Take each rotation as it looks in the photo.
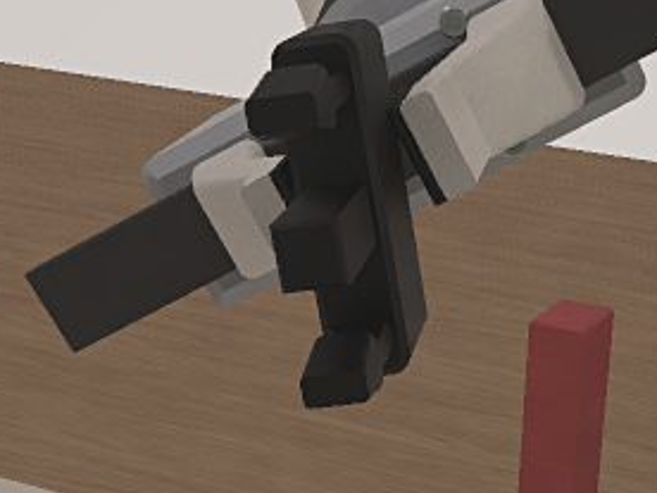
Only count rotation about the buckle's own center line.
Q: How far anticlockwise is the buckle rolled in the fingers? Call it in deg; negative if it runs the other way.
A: -19
